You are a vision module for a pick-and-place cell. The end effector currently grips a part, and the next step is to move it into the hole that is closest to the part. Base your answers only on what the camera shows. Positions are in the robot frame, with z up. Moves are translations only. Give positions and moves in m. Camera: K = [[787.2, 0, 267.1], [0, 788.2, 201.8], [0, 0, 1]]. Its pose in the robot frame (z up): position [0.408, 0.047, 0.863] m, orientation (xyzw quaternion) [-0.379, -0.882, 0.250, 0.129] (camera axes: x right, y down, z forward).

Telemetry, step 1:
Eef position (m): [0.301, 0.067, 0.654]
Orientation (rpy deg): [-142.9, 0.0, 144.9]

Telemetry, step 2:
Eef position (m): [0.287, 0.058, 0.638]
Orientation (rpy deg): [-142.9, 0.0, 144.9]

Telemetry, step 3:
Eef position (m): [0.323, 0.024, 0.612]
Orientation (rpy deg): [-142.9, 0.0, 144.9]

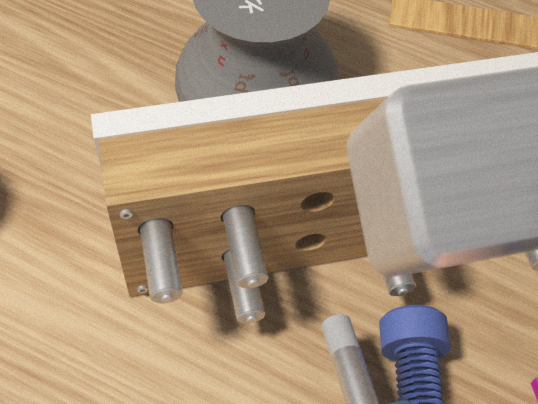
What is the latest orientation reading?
[-142.9, 0.0, 144.9]

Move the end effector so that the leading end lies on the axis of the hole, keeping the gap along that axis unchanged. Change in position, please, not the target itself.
[0.000, 0.000, -0.003]

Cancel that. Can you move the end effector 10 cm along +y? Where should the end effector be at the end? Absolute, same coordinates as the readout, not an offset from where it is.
[0.323, 0.124, 0.612]
